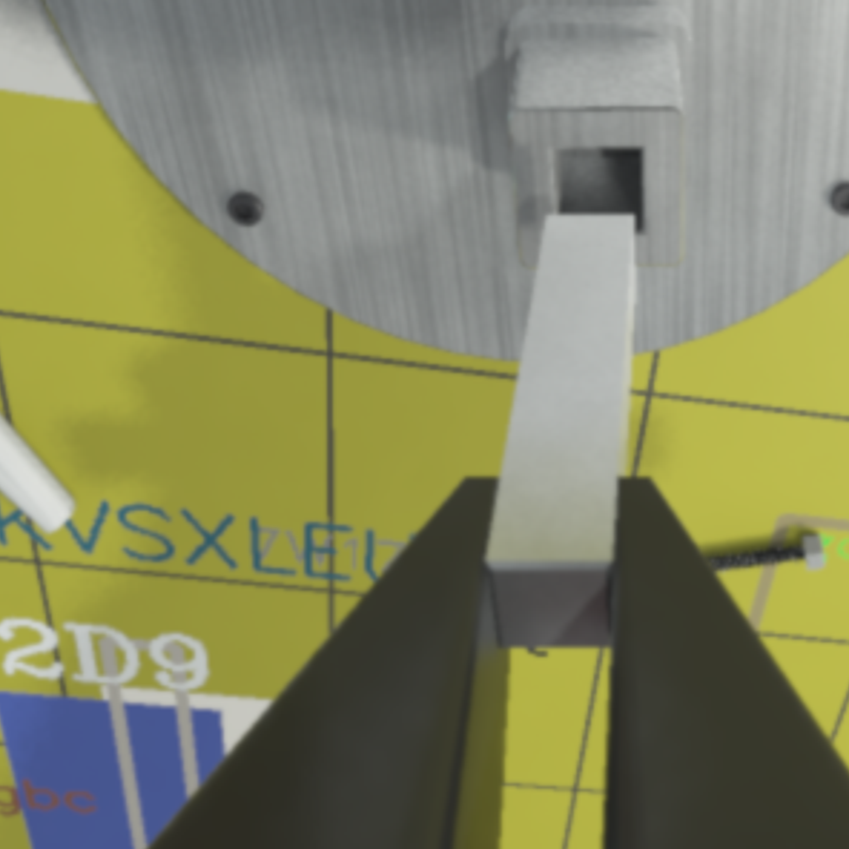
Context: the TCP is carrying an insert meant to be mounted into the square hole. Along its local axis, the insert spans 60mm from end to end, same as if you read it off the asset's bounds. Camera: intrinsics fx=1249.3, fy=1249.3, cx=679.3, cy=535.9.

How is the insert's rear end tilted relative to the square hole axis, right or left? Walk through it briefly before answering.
Tip at (592, 251)
50 mm back along its center line: (561, 528)
If it were straight, that would be at (582, 520)
The difference has a component of 20.7 px left
At about 11.58 px/mm, that's 20.7 / 11.58 = 1.8 mm
Its rear end leans asin(1.8 / 50) = 2° that way, so its tip points right
Final answer: left

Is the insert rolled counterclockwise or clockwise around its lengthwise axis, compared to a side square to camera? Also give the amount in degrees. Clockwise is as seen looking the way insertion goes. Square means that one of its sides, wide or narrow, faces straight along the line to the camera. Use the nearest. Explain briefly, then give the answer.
Across its tip, its midline runs from (554, 251) to (629, 251)
Square to the camera, that would run from (554, 246) to (629, 256)
So it's rolled about 8° counterclockwise
Final answer: 8° counterclockwise

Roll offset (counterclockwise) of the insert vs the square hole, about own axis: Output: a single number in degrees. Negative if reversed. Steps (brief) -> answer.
Across its tip, its midline runs from (554, 251) to (629, 251)
Matched to the square hole, that would run from (554, 251) to (629, 251)
So it's rolled about 0°
Final answer: 0

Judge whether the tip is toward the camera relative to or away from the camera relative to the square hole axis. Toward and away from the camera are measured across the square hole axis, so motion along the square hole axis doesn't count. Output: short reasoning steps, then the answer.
Tip at (592, 251), square hole at (598, 192)
Gap along the axis ≈ 10.5 mm
Pushed straight in, it lands at (593, 212)
Its miss has a component of 20.1 px away from the camera
Scale that way ≈ 7.63 px/mm
Offset = 20.1 / 7.63 = 2.6 mm
Final answer: away
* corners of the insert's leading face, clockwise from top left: (552, 216), (628, 216), (630, 285), (557, 285)
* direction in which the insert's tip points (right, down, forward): [0.00, -0.65, 0.76]
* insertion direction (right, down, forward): [-0.04, -0.64, 0.77]
